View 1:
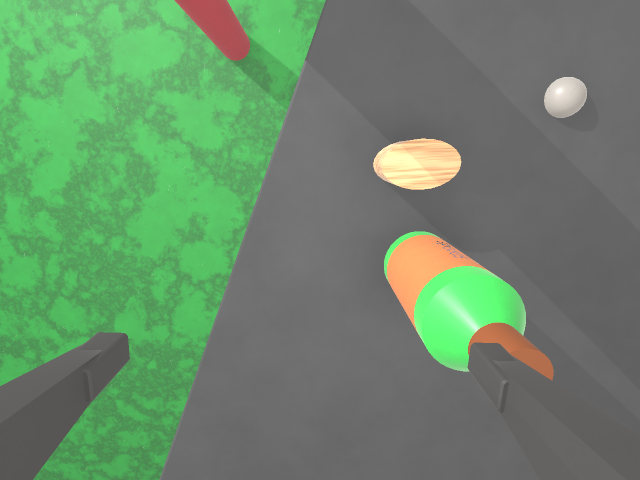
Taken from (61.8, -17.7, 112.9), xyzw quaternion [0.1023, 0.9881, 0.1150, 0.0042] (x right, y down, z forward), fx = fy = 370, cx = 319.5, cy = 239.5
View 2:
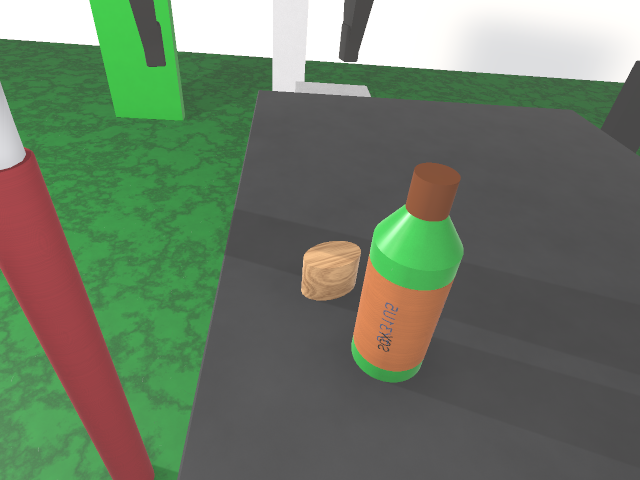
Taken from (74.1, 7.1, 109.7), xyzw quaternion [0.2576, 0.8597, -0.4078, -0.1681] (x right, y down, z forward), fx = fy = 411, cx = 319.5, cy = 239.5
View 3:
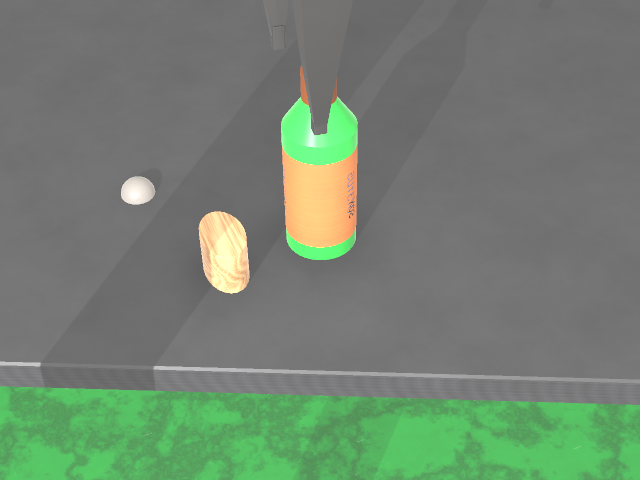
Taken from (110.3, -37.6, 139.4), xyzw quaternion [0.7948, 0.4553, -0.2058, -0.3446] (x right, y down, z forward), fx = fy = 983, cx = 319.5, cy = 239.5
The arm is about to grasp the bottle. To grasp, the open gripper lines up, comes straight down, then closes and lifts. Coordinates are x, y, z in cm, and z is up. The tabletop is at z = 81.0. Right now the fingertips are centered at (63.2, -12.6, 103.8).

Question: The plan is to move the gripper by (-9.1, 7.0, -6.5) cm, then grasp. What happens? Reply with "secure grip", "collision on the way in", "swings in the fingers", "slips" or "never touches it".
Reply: secure grip

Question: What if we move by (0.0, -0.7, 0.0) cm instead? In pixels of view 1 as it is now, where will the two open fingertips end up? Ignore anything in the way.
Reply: (120, 322) and (465, 332)

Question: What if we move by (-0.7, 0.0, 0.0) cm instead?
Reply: (156, 341) and (495, 350)

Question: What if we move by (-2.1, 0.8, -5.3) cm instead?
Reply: (246, 288) and (468, 295)

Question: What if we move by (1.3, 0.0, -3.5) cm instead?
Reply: (141, 304) and (394, 311)
